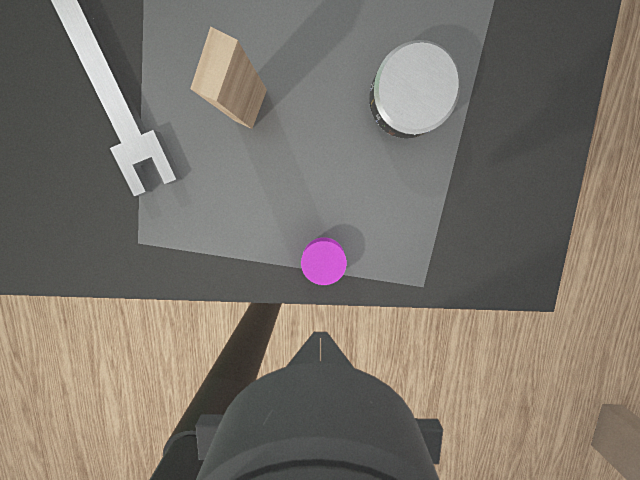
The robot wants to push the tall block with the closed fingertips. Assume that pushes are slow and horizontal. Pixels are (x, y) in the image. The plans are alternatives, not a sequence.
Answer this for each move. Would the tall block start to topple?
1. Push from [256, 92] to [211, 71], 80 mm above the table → Yes.
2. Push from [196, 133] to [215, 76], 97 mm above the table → Yes.
